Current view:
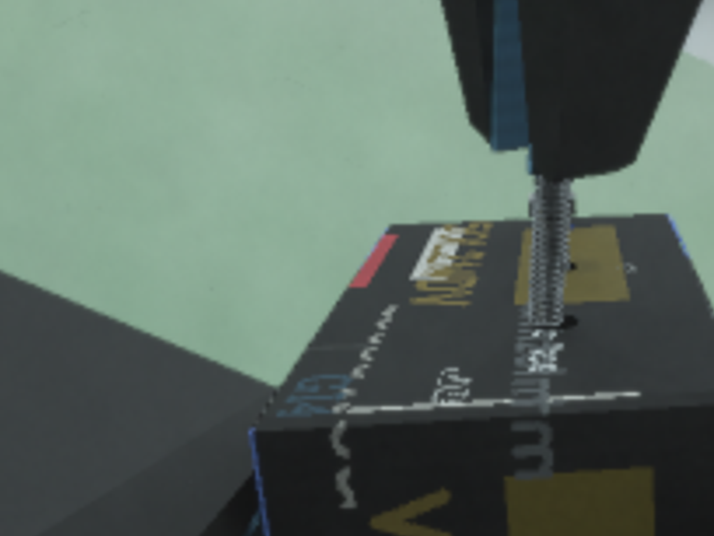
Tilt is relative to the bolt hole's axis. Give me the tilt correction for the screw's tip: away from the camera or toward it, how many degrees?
Toward the camera, 10°

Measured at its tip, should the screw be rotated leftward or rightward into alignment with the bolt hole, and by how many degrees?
Rightward, 6°

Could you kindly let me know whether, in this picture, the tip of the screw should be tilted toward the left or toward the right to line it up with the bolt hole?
The tip should be tilted toward the right.

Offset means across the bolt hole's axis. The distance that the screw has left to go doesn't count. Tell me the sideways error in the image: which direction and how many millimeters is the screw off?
Left, 0.9 mm
